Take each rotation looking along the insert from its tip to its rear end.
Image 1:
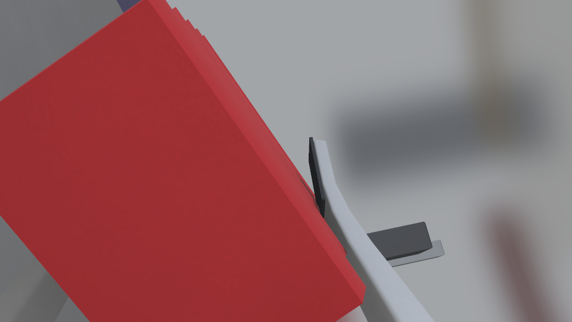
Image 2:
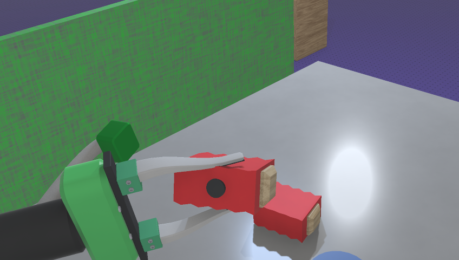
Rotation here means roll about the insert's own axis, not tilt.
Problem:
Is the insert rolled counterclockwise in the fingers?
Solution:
no
